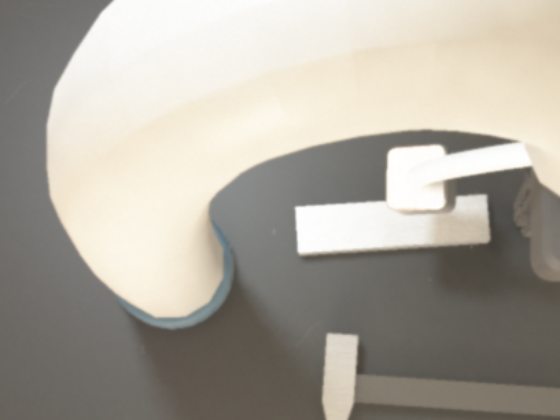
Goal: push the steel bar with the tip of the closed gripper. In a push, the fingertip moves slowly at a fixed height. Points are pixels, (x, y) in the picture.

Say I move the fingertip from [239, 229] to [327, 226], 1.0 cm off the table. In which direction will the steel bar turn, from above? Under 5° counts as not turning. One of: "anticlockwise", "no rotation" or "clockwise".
no rotation

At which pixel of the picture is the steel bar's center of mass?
[392, 225]

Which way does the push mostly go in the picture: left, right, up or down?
right
